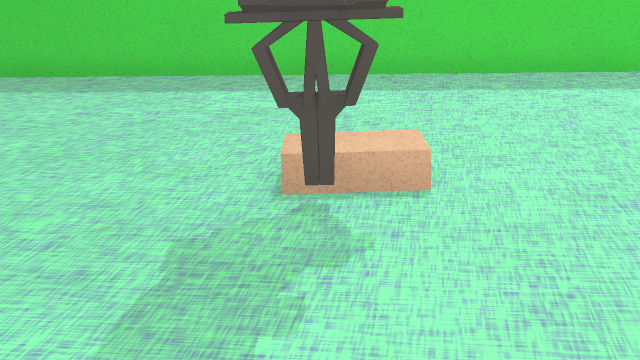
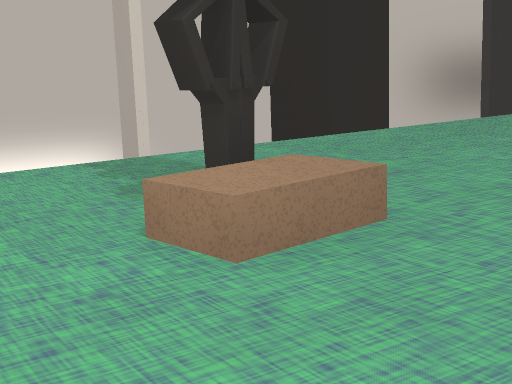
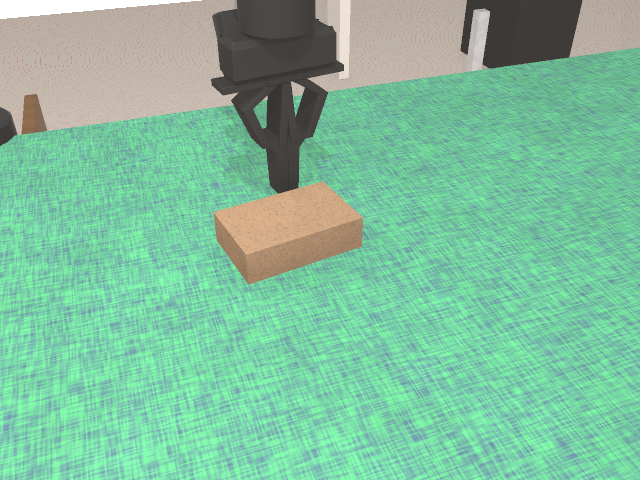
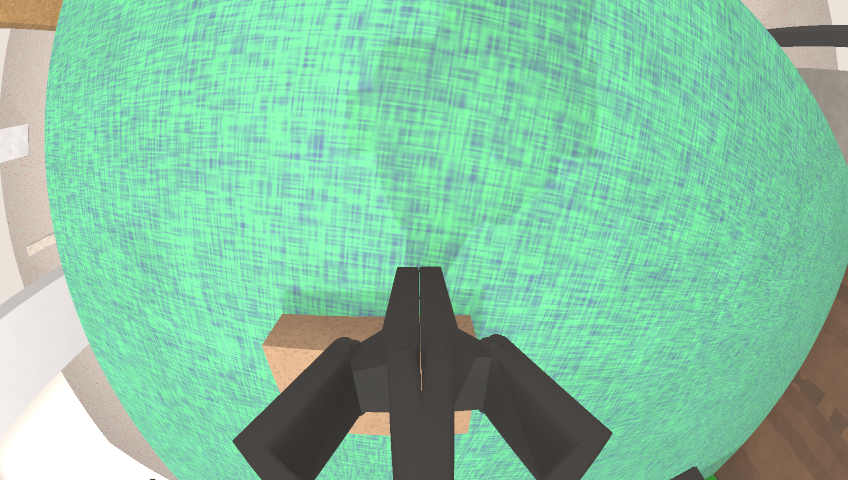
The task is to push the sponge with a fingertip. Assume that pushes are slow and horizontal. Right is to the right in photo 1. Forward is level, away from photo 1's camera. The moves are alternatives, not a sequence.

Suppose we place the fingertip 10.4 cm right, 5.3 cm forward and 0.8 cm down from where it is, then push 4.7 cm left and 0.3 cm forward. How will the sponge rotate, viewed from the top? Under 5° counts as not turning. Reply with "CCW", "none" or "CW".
none

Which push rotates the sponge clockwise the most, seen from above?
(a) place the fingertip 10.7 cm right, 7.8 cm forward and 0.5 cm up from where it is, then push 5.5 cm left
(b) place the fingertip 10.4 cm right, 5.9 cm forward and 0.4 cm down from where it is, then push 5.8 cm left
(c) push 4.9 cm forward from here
(c)

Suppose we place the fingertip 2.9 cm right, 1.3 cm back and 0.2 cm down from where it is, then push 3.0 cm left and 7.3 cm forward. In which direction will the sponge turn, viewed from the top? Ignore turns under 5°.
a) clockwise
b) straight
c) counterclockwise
a
